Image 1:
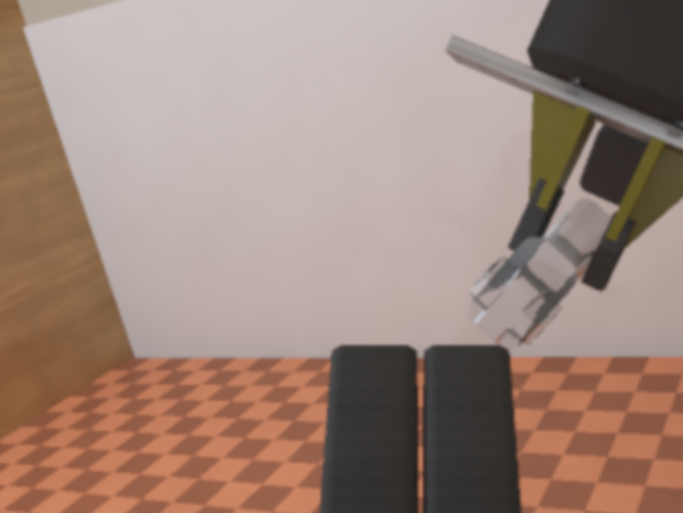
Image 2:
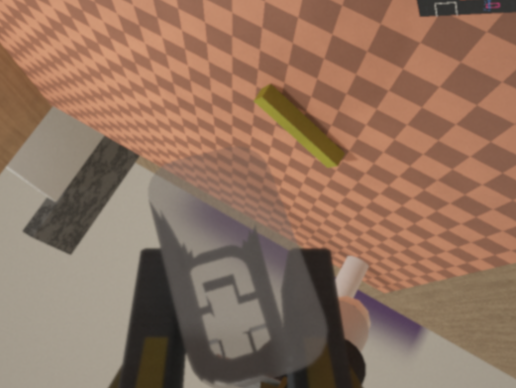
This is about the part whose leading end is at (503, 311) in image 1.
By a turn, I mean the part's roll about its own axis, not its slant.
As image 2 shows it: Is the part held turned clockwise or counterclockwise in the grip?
counterclockwise

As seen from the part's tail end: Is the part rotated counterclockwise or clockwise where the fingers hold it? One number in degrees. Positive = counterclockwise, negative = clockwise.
17

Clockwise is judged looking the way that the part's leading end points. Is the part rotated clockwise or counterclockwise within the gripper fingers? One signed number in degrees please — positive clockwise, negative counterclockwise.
-17

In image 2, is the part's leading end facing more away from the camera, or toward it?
away

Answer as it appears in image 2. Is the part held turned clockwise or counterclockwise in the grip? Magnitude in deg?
counterclockwise, 17°
